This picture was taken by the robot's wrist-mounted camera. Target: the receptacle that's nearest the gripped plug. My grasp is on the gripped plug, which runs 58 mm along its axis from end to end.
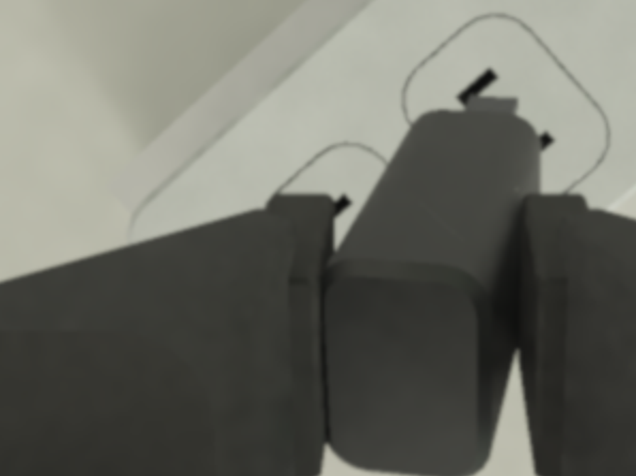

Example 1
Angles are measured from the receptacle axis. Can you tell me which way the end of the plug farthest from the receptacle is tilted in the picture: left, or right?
Left
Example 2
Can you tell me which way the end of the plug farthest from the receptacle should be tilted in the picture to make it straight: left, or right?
Right
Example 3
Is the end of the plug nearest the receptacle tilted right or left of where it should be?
right
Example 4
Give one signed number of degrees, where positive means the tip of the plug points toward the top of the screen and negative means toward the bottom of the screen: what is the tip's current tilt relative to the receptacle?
9
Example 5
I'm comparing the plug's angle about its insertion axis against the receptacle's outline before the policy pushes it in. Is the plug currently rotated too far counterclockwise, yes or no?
No.
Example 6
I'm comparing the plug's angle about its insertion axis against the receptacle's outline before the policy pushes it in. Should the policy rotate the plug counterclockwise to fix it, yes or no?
Yes.
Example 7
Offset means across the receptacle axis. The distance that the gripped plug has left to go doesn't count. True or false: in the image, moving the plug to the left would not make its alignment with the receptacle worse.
False
